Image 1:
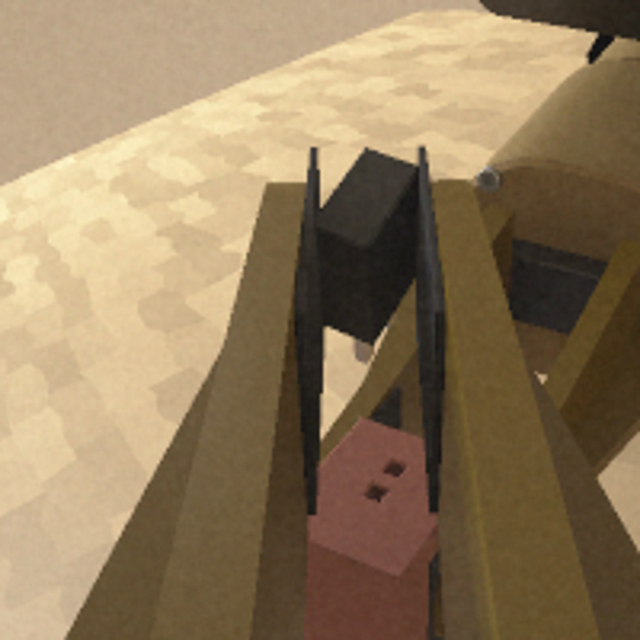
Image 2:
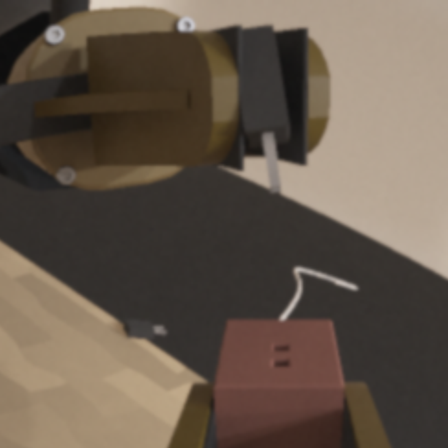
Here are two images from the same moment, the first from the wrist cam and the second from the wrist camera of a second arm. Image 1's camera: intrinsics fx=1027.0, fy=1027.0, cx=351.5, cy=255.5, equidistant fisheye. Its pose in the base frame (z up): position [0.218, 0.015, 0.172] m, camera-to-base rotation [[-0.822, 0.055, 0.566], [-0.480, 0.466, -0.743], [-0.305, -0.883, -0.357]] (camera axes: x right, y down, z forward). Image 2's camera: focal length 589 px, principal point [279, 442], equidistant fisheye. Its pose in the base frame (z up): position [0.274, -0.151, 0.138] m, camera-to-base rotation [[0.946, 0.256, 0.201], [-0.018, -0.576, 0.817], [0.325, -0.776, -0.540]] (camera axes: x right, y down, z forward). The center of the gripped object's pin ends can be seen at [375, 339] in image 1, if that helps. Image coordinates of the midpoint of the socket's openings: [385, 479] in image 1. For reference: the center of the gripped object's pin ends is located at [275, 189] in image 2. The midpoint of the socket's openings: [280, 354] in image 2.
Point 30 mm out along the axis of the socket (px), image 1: [385, 281]
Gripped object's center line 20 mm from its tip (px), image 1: [367, 220]
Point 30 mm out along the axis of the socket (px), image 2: [281, 157]
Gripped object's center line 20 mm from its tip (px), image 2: [256, 62]
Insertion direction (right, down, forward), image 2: [0.00, 0.82, 0.58]
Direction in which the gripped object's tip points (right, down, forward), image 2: [0.14, 0.95, 0.28]
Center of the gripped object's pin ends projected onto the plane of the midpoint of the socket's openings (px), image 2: [276, 344]
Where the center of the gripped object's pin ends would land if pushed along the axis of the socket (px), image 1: [376, 499]
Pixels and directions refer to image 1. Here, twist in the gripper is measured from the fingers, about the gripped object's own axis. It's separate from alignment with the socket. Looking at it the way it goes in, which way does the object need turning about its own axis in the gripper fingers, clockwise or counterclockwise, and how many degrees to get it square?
28° counterclockwise
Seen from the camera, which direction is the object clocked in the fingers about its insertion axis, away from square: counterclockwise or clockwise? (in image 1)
clockwise
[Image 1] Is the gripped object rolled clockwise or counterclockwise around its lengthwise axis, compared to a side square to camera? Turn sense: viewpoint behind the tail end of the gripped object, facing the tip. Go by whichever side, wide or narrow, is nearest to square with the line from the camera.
Clockwise
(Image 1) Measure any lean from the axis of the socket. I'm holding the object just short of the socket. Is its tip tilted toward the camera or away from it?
Away from the camera.
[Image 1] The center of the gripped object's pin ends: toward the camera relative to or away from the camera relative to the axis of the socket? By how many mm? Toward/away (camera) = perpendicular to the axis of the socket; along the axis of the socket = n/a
Toward, 4 mm
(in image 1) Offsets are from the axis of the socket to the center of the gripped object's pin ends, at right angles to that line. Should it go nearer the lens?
No
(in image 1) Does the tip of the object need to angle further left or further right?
Further left
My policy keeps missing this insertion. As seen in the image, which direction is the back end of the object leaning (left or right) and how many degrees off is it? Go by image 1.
Left, 2 degrees
